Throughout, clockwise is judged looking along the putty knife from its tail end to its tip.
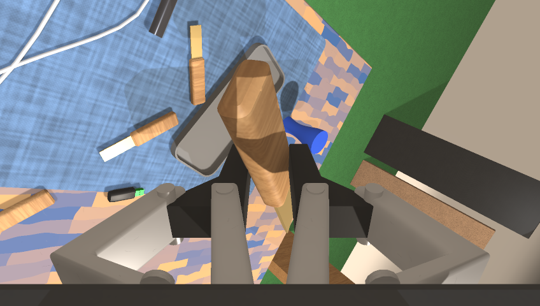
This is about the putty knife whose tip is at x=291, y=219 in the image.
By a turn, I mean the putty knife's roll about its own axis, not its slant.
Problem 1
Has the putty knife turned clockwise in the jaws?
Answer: Yes
